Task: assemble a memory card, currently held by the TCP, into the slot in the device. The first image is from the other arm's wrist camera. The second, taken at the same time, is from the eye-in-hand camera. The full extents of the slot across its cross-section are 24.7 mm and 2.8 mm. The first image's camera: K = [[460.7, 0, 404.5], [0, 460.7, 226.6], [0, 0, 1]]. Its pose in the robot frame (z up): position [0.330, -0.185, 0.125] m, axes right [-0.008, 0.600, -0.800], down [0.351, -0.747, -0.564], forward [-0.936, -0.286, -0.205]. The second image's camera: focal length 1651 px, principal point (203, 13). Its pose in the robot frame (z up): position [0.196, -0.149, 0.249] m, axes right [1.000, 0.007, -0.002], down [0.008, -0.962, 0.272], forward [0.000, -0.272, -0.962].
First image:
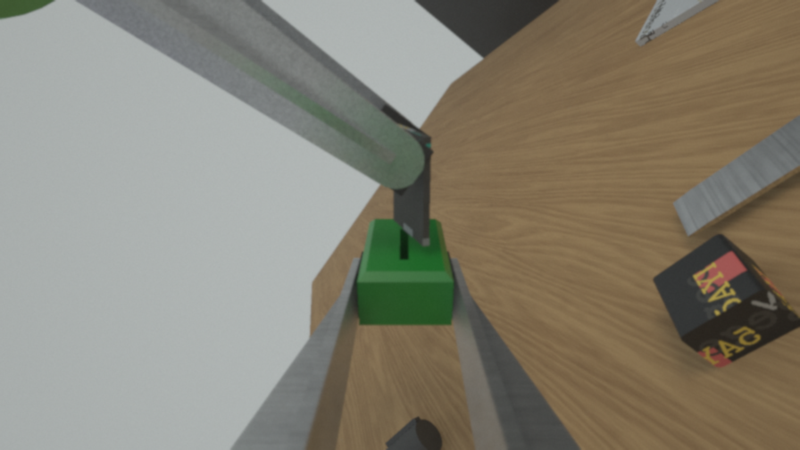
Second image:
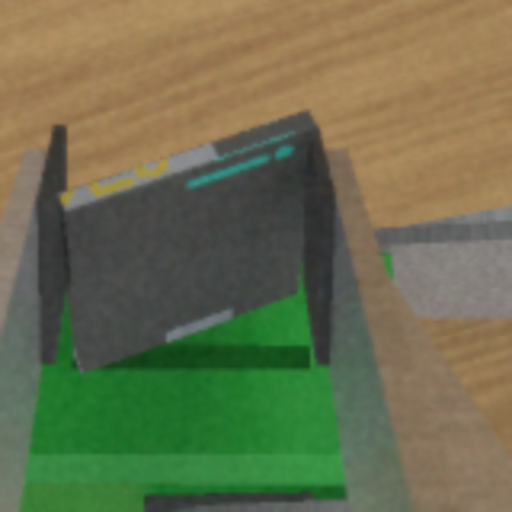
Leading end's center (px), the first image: (410, 232)
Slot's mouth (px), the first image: (404, 243)
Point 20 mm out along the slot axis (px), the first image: (404, 182)
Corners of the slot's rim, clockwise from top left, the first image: (400, 229), (408, 229), (409, 259), (399, 259)
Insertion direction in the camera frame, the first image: [0.00, 0.93, 0.36]
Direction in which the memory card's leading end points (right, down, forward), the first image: [0.00, 0.93, 0.36]
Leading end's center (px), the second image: (187, 325)
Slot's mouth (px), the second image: (191, 356)
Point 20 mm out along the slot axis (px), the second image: (192, 263)
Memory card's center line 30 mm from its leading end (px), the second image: (189, 171)
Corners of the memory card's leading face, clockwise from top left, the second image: (74, 356), (289, 278), (297, 294), (81, 374)
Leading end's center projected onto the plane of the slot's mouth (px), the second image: (187, 340)
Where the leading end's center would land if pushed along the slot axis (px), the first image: (410, 242)
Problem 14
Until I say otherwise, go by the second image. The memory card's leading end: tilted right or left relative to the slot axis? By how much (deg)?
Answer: 0 degrees
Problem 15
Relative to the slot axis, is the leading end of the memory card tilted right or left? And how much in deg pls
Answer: 0 degrees
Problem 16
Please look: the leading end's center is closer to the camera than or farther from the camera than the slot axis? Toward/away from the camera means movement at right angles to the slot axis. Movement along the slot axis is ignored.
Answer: Farther
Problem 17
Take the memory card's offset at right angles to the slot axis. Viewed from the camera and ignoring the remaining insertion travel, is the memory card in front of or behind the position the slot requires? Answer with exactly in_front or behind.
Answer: behind
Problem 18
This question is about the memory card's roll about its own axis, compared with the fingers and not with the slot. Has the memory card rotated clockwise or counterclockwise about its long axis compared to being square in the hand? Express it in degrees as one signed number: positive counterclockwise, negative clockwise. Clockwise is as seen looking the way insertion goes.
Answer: 22
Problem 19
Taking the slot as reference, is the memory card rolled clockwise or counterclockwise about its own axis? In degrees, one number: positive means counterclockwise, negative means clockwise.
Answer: 22
